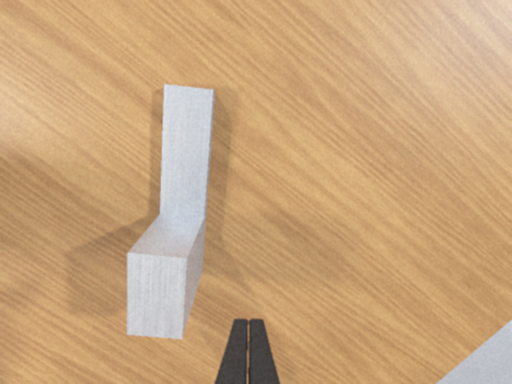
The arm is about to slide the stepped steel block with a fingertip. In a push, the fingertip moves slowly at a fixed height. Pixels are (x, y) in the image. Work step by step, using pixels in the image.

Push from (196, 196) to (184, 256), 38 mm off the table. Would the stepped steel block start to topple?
Center of mass: (175, 238)
The push is 38 mm up, and the edge of the base is 38 mm past the center of mass.
Tipping takes table friction over about 1.0, and most tables have less.
Answer: No
